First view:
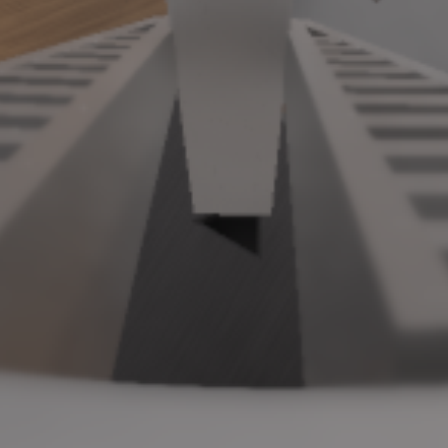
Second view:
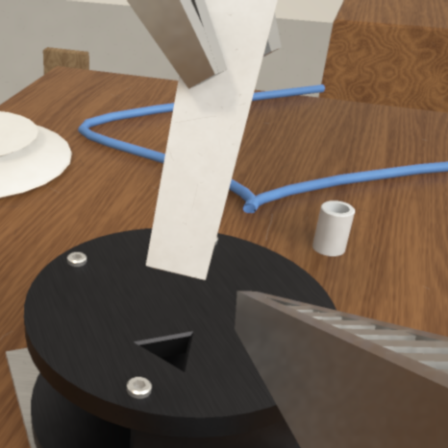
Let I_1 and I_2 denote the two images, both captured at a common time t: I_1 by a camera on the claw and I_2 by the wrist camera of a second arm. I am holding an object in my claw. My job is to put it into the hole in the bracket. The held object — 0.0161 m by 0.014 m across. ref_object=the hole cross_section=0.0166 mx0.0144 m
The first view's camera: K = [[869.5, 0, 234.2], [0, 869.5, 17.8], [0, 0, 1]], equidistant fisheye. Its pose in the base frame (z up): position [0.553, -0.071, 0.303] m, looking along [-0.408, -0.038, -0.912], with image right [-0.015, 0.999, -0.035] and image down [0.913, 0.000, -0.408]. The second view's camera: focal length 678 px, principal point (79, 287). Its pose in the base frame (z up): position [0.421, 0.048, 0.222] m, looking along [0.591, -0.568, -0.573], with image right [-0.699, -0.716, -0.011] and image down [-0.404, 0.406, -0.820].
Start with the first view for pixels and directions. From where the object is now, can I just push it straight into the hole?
No. Tilt the object's top 8° toward the bottom of the picture, pivoting on its leading end. Turn it 29° clockwise, as seen from its top. Then guide it straight in.
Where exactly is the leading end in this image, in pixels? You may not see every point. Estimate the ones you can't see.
(233, 195)
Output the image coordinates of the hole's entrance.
(237, 221)
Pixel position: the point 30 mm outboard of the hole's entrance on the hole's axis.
(233, 195)
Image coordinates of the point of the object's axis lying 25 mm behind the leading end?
(232, 148)
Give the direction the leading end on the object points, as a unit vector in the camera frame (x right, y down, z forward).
[0.00, 0.54, 0.84]
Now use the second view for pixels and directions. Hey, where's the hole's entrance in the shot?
(170, 348)
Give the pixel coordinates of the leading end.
(177, 265)
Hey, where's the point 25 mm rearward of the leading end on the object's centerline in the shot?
(194, 187)
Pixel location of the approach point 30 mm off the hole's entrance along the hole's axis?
(177, 263)
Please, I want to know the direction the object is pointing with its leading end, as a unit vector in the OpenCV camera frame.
[-0.07, 0.74, 0.67]
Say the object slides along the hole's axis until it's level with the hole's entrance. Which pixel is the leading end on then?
(170, 348)
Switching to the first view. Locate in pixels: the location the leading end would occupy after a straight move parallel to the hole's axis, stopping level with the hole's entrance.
(237, 221)
